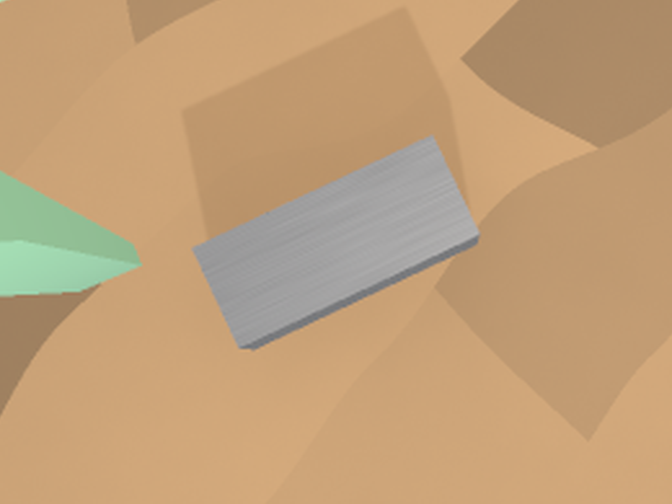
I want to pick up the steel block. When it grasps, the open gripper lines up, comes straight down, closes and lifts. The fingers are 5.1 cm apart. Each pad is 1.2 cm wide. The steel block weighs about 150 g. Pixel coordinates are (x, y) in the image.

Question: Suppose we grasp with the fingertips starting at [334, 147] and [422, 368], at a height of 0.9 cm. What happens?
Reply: It's held firmly, and lifts cleanly.
